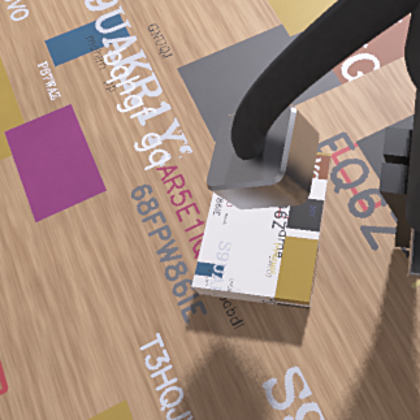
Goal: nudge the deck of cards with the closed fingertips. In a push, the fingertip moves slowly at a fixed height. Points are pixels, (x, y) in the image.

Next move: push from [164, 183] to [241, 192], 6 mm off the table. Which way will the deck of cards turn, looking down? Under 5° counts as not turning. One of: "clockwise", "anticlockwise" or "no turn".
clockwise
